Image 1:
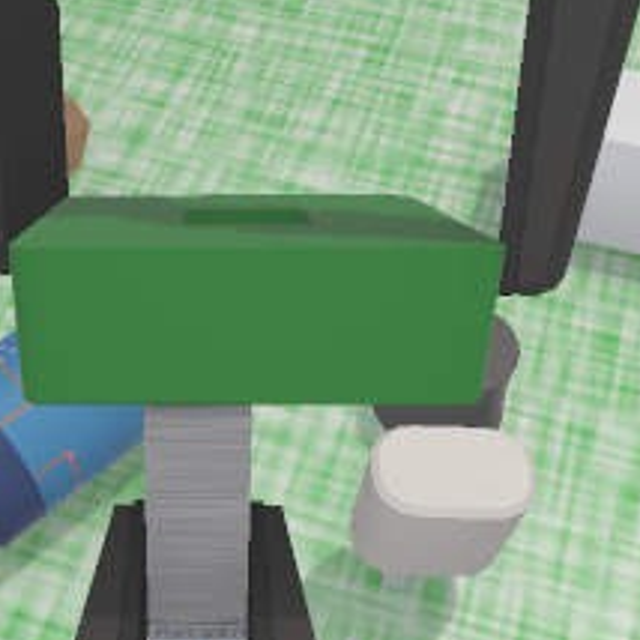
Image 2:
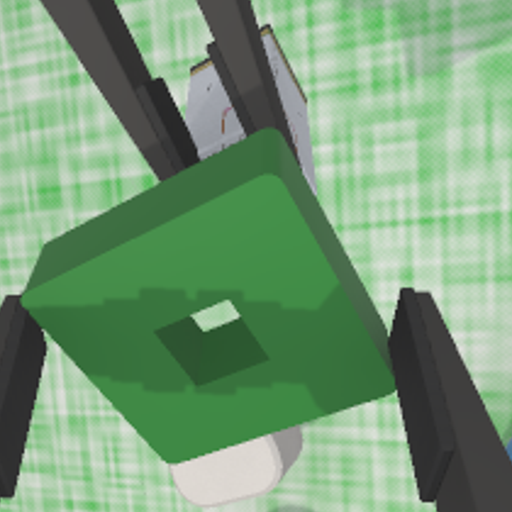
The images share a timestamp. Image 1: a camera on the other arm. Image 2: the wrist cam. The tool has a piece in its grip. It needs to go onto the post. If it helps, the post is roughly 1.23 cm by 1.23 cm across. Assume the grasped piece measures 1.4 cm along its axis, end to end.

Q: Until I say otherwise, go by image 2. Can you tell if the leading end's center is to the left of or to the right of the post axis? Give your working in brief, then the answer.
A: Leading end at (217, 291), post at (249, 265)
Gap along the axis ≈ 6.0 mm
Pushed straight on, it lands at (218, 269)
Its miss has a component of 31.0 px to the left
Scale that way ≈ 5.87 px/mm
Offset = 31.0 / 5.87 = 5.3 mm
So: Left

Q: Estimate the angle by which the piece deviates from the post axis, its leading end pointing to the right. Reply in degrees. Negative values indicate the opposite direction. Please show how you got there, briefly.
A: Leading end at (217, 291)
10 mm back along its center line: (213, 329)
If it were straight, that would be at (215, 332)
The difference has a component of 1.9 px to the left
At about 6.42 px/mm, that's 1.9 / 6.42 = 0.3 mm
Its rear end leans asin(0.3 / 10) = 2° that way, so its leading end points to the right
So: 2

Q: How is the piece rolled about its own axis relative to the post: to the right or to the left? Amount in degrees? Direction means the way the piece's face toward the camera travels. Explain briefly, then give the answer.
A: Across its leading end, its midline runs from (113, 336) to (339, 238)
Matched to the post, that would run from (111, 335) to (339, 240)
So it's rolled about 1° to the left
So: 1° left

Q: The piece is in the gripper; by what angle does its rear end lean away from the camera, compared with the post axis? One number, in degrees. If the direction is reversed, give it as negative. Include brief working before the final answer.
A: If it were straight, the piece would be seen about 39° from end-on
It's seen about 37° from end-on
Its rear end leans 39 - 37 = 2° nearer to the camera, so its leading end points further from the camera
So: -2

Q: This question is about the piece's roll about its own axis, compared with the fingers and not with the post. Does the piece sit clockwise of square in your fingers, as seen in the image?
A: No

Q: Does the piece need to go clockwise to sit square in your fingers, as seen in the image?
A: Yes
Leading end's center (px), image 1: (242, 346)
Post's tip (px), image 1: (198, 395)
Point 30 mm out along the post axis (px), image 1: (198, 107)
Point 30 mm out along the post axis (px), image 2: (249, 396)
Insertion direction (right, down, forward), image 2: [0.07, -0.71, 0.70]
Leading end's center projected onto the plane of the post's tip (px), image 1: (241, 399)

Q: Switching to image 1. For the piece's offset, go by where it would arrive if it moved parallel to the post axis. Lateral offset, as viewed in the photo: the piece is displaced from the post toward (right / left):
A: Right
